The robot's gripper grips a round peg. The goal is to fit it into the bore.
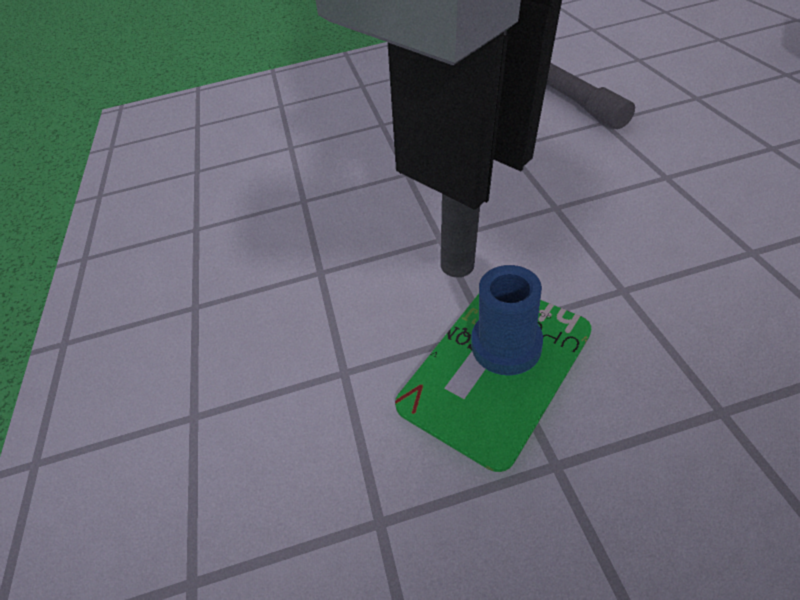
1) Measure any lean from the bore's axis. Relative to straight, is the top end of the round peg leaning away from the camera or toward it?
It leans 3 degrees toward the camera.

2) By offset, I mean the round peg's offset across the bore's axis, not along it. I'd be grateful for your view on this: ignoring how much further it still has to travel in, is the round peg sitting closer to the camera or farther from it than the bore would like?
farther

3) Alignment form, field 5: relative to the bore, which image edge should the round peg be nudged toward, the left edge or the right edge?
Right edge

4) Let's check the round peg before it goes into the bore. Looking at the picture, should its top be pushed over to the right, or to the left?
Left
